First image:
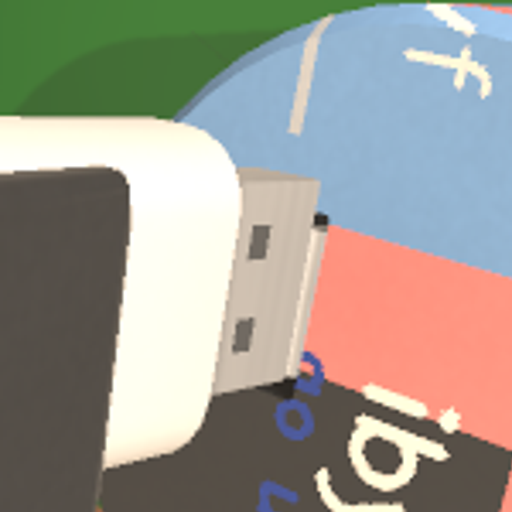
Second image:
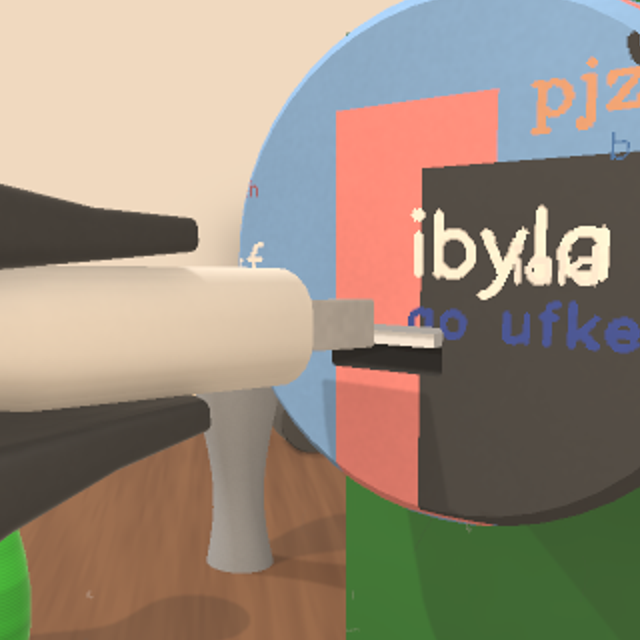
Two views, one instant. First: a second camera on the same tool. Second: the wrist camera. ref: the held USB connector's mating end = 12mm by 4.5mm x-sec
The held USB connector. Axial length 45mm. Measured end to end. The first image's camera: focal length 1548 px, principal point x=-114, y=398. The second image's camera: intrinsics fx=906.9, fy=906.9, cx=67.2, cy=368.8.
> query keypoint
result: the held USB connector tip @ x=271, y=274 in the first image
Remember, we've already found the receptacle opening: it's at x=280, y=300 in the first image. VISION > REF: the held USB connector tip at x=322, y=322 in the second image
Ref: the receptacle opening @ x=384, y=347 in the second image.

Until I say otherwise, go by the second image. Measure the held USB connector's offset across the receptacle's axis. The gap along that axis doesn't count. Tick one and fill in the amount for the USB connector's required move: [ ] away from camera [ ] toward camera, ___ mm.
Toward camera, 2.3 mm
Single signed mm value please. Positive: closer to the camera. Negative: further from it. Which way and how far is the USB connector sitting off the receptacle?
-2.3
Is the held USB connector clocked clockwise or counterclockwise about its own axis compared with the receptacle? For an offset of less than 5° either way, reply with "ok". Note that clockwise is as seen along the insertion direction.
ok
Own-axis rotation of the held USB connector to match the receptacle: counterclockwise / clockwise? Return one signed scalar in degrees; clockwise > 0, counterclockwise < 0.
3
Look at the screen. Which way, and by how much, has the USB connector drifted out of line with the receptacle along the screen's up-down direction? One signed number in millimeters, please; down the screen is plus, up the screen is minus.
-3.7 mm
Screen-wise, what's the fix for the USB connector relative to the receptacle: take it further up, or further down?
Take it further down on the screen.
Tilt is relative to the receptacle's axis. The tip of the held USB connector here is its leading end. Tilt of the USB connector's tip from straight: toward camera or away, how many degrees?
Toward, 2°
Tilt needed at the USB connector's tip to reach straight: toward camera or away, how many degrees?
Away, 2°
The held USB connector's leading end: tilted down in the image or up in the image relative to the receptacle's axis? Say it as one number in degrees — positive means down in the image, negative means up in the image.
5
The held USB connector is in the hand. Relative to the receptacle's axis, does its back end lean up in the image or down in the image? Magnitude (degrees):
5° up
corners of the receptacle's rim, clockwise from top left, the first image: x=268, y=197, x=330, y=215, x=292, y=402, x=233, y=379
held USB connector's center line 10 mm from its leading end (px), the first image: x=172, y=285
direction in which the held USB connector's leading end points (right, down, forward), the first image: [0.71, -0.12, 0.69]
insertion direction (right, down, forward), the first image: [0.77, -0.14, 0.62]
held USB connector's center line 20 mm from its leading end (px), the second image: x=172, y=329
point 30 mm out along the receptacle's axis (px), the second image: x=174, y=396
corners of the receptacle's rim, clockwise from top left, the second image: x=331, y=321, x=442, y=328, x=441, y=377, x=331, y=365
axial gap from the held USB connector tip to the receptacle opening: 5.8 mm
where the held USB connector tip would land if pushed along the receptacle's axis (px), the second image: x=356, y=316
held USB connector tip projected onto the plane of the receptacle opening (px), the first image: x=330, y=265
